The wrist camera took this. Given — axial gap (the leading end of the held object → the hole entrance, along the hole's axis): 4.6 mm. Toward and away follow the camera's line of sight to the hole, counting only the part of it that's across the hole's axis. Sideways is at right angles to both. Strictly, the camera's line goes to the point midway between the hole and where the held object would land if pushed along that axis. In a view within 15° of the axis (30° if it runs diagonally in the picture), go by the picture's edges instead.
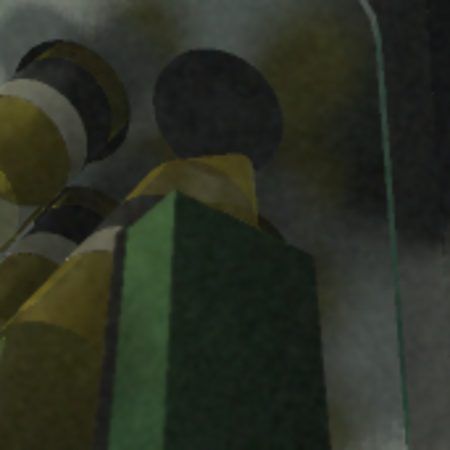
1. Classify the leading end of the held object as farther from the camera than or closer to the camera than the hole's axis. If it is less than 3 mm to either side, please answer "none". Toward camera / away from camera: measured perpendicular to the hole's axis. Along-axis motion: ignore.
none
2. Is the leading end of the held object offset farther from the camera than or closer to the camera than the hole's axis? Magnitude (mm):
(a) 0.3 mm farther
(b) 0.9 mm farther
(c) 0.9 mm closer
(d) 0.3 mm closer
b
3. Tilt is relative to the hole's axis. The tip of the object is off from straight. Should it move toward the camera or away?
toward
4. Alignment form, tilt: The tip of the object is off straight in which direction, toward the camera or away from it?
The tip is off straight by 4° away from the camera.
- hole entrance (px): (216, 114)
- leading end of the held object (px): (239, 168)
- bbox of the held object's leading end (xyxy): [225, 153, 253, 182]
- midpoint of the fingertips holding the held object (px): (136, 301)
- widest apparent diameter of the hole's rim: 141 px
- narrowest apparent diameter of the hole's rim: 116 px
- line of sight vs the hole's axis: 36 degrees
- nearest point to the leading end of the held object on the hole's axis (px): (202, 131)
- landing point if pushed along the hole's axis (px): (251, 149)
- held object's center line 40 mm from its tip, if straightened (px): (79, 402)
